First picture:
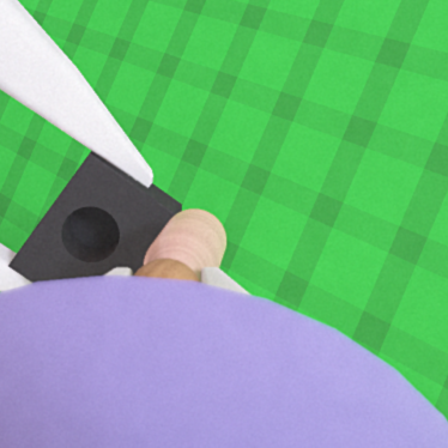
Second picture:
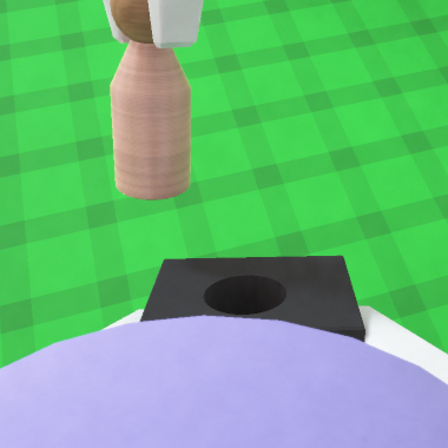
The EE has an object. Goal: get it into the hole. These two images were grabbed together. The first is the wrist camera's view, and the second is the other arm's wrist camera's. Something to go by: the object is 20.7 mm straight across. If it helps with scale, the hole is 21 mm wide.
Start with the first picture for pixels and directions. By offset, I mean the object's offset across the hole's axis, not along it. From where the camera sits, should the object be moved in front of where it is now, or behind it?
behind
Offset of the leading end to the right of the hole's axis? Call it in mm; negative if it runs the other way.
+35
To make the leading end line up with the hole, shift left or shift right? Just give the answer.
Left
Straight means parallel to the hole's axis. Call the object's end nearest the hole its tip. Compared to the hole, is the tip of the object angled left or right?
Right.
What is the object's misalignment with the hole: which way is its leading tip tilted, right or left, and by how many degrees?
Right, 9 degrees
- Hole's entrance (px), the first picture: [90, 234]
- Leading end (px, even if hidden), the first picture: [195, 239]
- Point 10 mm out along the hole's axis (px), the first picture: [85, 243]
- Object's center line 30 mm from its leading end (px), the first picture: [178, 270]
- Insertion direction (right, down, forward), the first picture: [-0.02, -0.16, 0.99]
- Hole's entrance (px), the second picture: [245, 293]
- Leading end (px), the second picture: [153, 184]
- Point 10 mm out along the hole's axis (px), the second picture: [244, 257]
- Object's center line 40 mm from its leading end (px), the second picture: [150, 41]
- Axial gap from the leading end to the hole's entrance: 21 mm
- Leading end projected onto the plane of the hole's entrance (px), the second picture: [159, 251]
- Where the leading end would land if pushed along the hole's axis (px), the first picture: [195, 221]
